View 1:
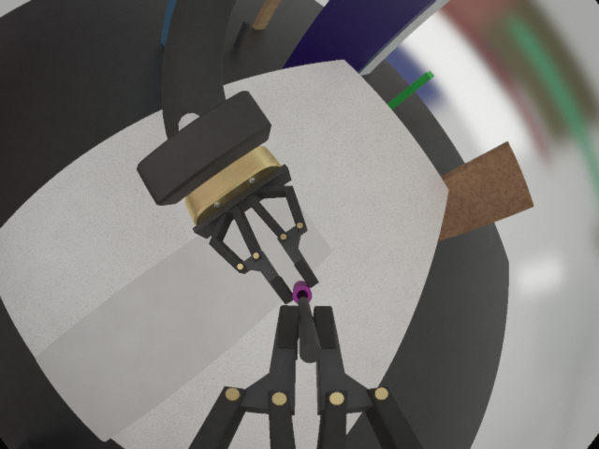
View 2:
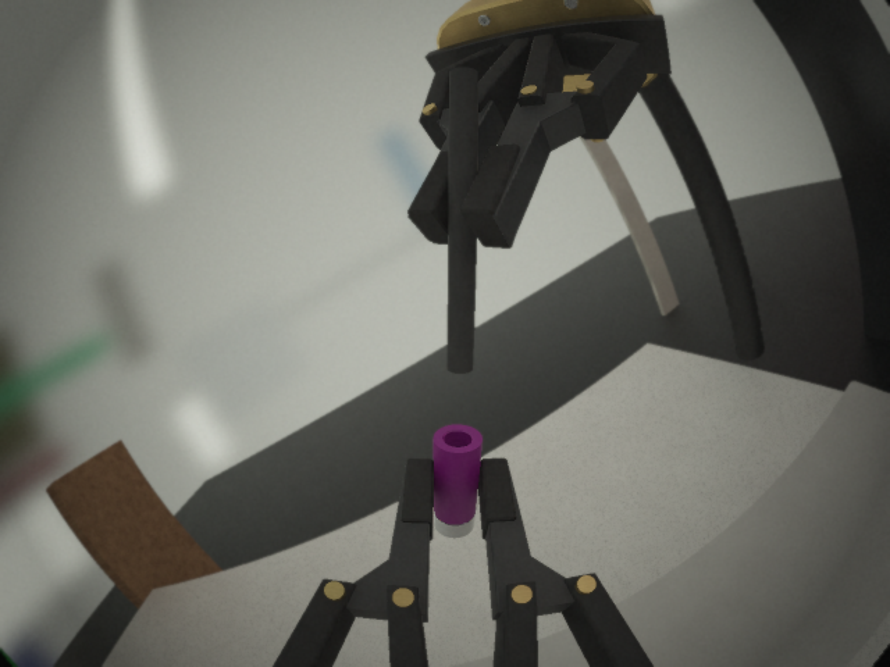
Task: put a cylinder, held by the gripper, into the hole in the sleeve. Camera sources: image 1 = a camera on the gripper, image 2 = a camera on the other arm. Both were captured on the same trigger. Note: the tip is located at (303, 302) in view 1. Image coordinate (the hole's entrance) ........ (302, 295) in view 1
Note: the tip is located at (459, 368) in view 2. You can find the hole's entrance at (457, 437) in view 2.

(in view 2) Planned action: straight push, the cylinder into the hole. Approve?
Yes. It's lined up and straight, so slide it straight in.
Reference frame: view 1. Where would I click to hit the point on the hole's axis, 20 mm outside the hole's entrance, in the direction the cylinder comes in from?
(303, 301)
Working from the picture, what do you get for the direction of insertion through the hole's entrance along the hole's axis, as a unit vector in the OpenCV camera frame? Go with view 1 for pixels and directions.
[-0.01, 0.14, 0.99]
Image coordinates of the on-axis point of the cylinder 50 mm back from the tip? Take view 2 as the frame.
(463, 160)
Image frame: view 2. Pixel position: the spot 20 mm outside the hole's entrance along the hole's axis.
(460, 373)
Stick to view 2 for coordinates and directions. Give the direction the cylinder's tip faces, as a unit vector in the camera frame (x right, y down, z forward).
[-0.01, 0.96, 0.30]
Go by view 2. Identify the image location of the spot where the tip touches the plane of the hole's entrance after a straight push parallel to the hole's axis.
(457, 438)
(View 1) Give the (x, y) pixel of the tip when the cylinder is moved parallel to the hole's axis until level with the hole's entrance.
(302, 295)
